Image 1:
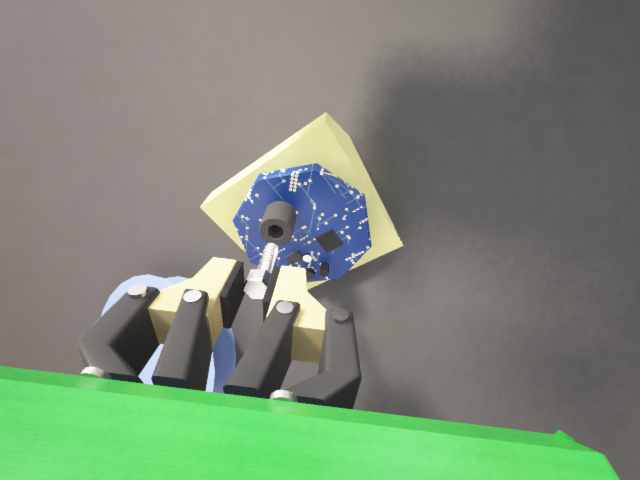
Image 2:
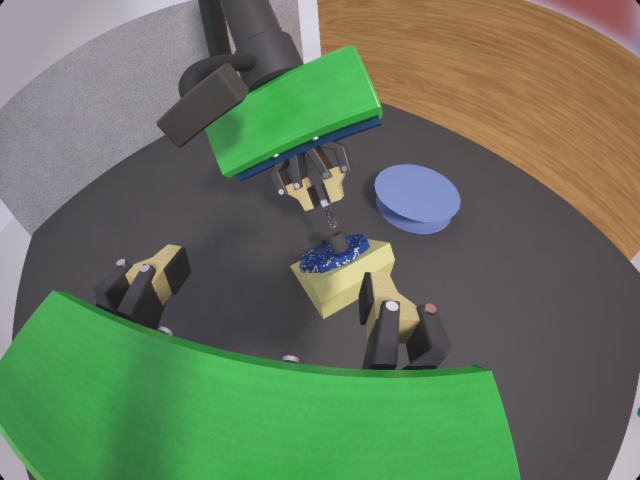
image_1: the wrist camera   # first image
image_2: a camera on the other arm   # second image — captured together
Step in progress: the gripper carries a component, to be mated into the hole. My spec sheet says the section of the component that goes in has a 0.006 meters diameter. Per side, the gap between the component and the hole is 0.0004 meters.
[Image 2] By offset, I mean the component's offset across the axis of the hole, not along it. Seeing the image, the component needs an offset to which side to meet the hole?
The left
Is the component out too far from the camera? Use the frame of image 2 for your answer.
Yes
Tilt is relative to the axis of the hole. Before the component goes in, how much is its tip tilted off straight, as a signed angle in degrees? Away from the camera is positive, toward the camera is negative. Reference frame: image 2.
+3°
